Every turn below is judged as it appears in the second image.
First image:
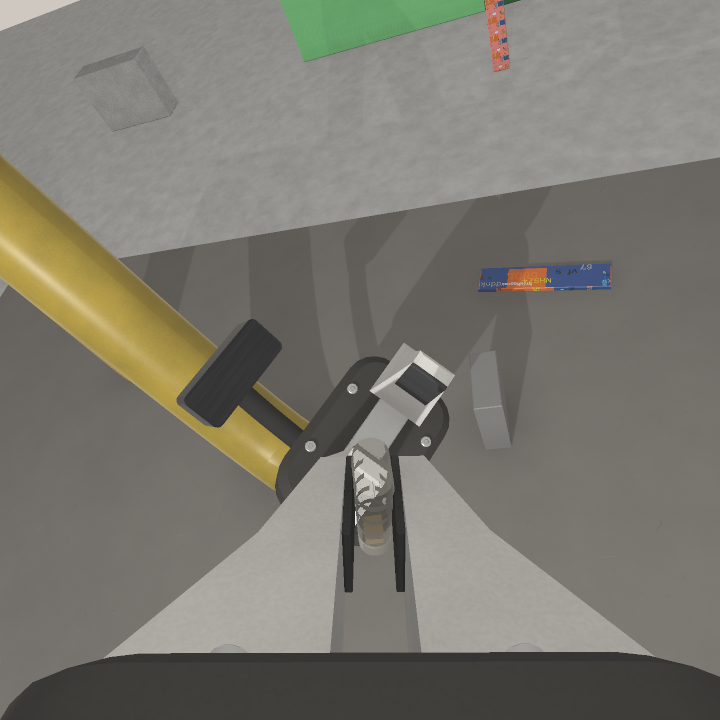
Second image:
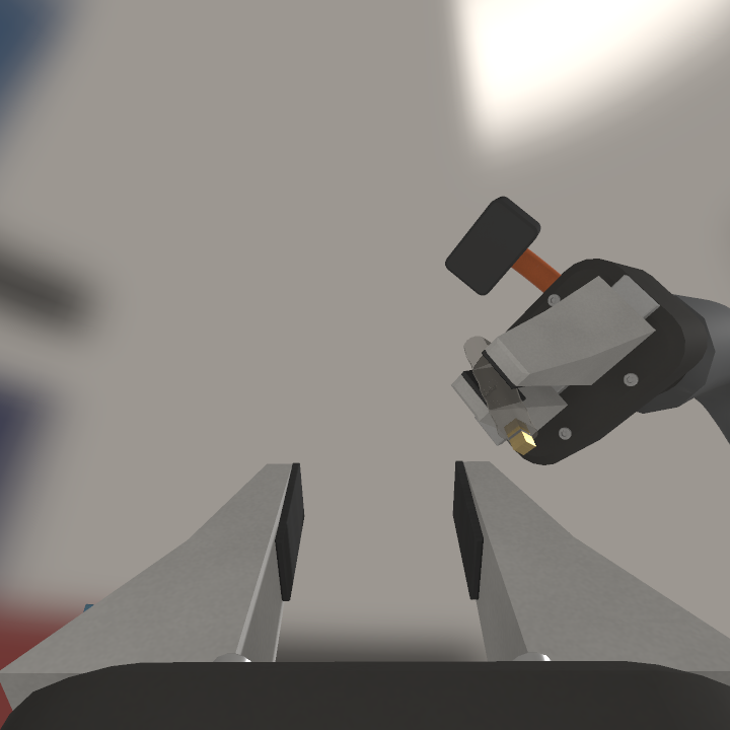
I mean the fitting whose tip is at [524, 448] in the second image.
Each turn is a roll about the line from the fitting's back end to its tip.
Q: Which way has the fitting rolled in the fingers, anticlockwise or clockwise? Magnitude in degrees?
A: Clockwise, 6°
